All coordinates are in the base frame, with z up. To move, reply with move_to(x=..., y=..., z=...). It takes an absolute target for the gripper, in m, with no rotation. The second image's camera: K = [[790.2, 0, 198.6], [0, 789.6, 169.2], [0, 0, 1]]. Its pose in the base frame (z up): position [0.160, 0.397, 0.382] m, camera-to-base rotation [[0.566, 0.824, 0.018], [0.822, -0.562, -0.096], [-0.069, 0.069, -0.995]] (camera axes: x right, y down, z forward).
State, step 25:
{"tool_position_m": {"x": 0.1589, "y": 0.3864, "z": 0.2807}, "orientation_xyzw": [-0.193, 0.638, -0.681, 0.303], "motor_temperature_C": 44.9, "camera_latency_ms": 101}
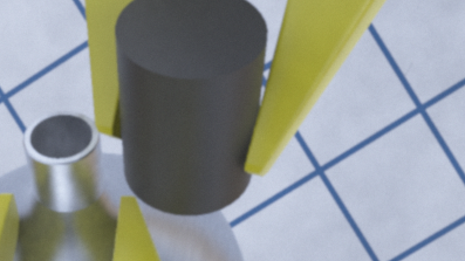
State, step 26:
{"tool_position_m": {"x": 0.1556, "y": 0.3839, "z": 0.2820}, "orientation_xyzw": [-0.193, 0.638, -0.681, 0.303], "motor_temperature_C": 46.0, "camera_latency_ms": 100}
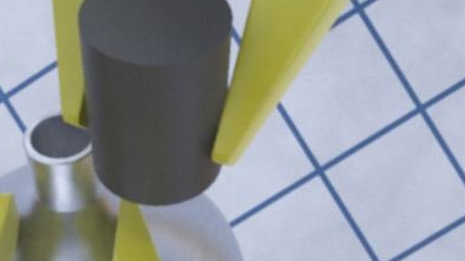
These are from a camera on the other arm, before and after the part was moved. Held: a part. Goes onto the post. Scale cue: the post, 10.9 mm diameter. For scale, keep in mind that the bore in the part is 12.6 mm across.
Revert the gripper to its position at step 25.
move_to(x=0.1589, y=0.3864, z=0.2807)
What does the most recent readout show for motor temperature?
46.0 C
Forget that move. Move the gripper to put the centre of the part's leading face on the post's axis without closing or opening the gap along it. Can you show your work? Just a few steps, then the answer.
Now at {"x": 0.1556, "y": 0.3839, "z": 0.2820}
Move by {"x": -0.0117, "y": -0.0092, "z": -0.0033}
x: 0.1556 - 0.0117 = 0.1439
y: 0.3839 - 0.0092 = 0.3747
z: 0.2820 - 0.0033 = 0.2787
So: move_to(x=0.1439, y=0.3747, z=0.2787)
